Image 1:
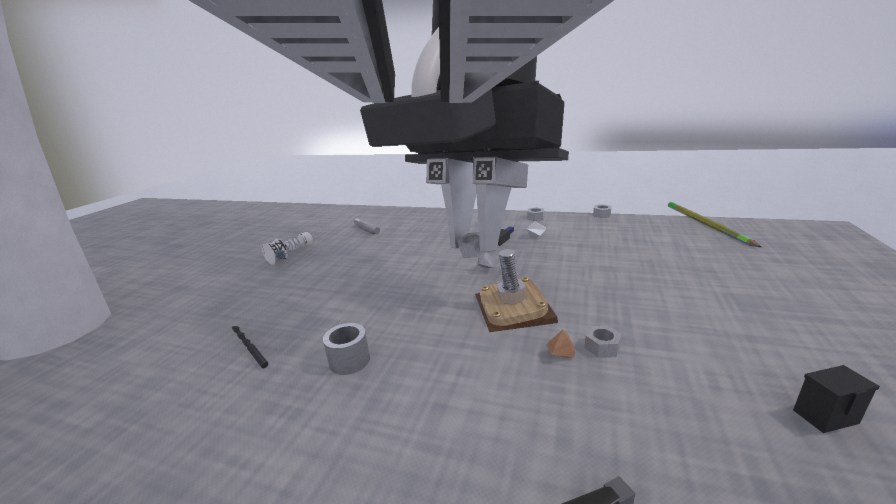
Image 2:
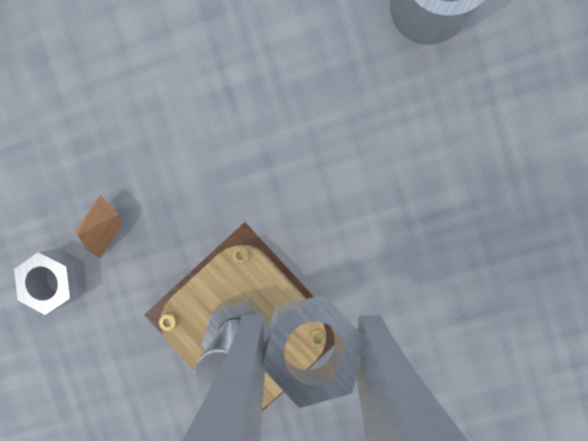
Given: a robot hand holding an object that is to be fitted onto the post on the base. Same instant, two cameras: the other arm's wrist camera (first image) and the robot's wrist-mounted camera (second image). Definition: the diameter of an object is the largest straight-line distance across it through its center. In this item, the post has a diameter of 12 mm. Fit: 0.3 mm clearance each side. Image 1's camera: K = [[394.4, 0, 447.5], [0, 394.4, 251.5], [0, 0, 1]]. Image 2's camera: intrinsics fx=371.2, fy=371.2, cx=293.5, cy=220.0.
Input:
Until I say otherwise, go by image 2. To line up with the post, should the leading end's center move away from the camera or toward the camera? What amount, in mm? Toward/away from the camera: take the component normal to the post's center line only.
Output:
Away, 13 mm
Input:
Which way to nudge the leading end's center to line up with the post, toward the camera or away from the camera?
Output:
Away
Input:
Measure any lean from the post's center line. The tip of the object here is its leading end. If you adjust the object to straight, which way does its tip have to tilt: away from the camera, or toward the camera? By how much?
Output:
Toward the camera, 7.1 degrees
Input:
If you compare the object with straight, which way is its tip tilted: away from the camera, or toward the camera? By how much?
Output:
Away from the camera, 7.1 degrees
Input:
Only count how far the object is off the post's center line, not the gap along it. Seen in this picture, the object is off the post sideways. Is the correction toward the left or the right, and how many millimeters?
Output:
Toward the left, 19 mm
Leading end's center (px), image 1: (474, 250)
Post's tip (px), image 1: (506, 252)
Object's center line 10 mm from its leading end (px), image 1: (470, 239)
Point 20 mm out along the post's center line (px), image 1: (503, 226)
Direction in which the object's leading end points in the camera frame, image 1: [0.31, 0.85, 0.43]
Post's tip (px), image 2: (218, 374)
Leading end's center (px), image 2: (308, 341)
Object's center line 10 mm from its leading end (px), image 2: (314, 352)
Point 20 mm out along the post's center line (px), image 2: (196, 419)
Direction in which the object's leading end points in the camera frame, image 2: [-0.10, 0.10, 0.99]
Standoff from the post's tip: 3 mm
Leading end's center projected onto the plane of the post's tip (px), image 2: (307, 337)
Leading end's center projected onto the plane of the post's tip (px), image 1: (475, 254)
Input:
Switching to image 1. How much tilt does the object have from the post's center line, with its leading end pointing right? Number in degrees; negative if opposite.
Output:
8.0
